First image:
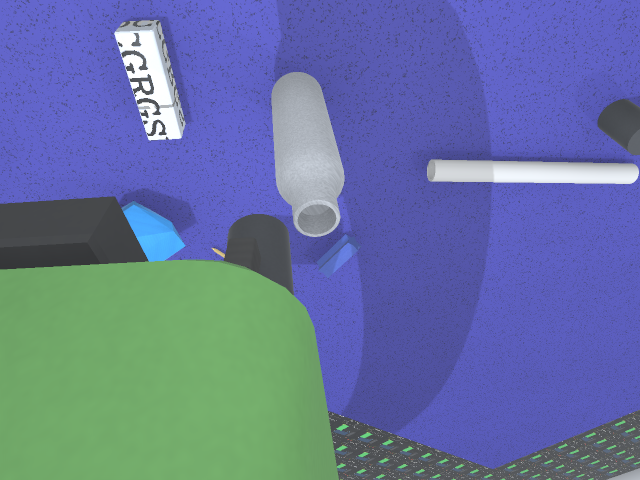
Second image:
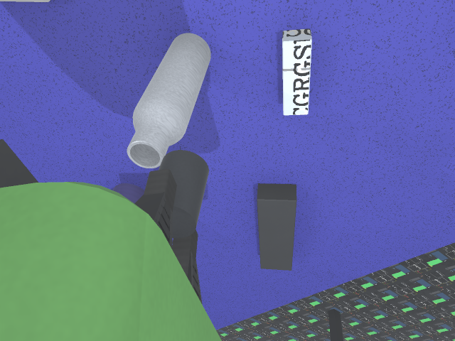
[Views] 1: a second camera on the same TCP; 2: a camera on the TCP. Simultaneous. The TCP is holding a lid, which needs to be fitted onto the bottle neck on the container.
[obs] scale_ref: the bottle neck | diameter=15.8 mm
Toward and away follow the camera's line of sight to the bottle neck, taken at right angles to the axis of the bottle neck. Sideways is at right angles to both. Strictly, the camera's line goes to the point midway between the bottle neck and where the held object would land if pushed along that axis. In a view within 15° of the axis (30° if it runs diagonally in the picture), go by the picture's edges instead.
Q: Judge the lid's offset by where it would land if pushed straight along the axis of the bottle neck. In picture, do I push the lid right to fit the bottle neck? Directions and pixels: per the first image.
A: Yes
